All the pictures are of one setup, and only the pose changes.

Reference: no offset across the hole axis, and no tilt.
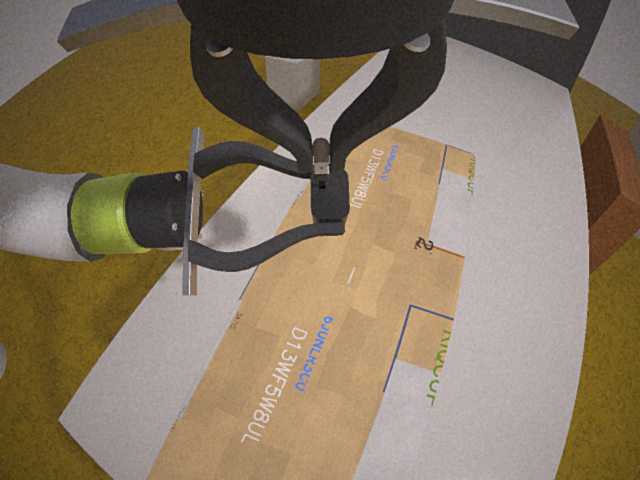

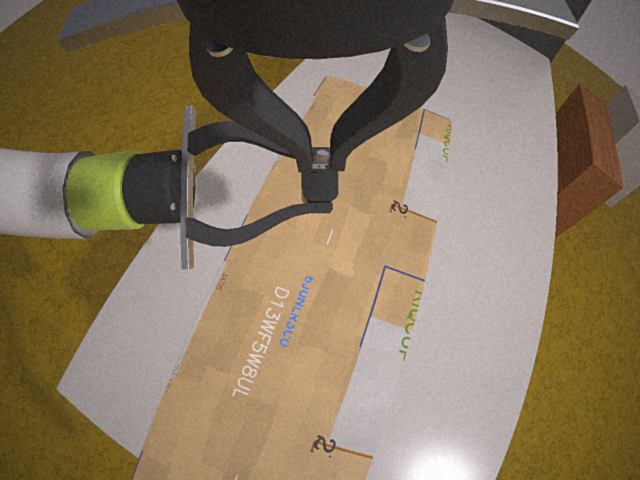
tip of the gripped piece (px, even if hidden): [315, 170]
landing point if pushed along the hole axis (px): [313, 176]

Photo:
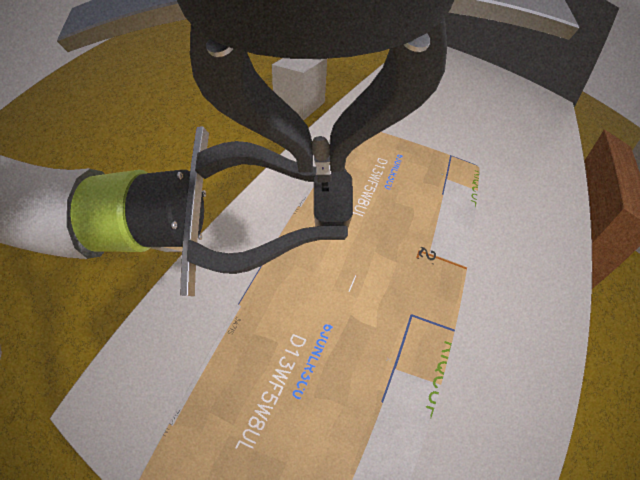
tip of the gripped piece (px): [325, 185]
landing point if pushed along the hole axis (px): [325, 187]

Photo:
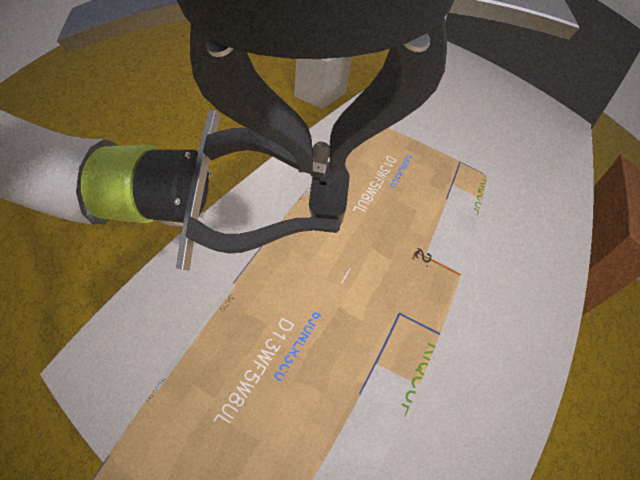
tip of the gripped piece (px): [316, 179]
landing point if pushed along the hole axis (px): [317, 185]

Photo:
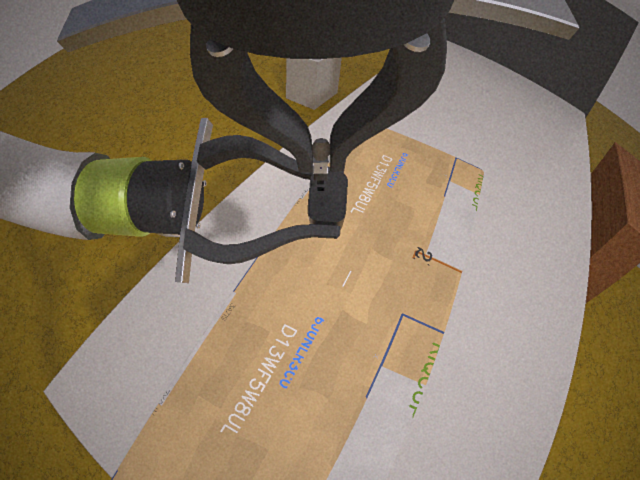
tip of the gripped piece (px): [320, 183]
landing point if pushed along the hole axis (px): [320, 187]

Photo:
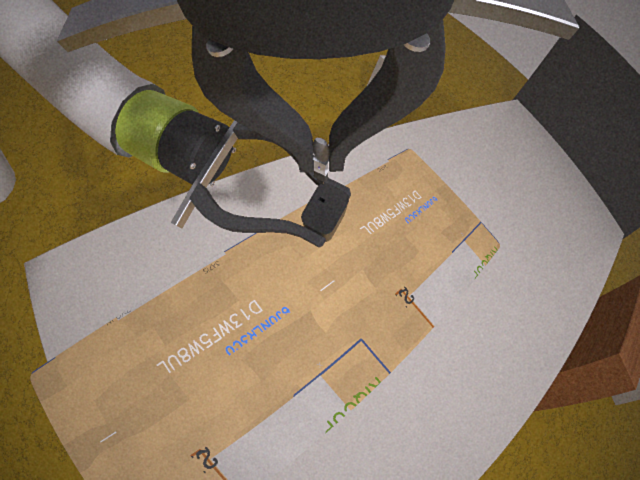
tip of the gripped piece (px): [320, 182]
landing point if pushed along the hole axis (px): [321, 194]
